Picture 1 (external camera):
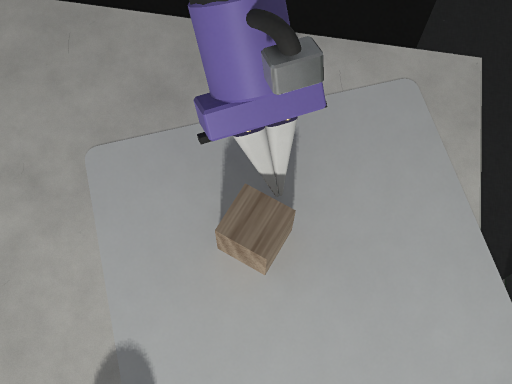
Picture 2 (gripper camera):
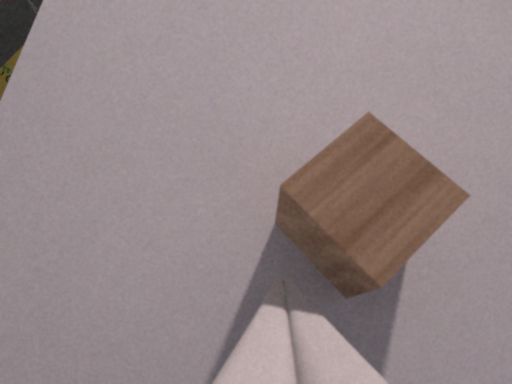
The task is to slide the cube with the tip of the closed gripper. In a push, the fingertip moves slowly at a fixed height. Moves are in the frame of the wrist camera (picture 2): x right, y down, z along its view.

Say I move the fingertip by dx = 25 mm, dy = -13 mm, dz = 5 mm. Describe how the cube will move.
It slides, and turns counterclockwise by about 10° (seen from above).

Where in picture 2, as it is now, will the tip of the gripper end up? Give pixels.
(337, 247)

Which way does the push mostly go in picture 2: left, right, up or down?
right
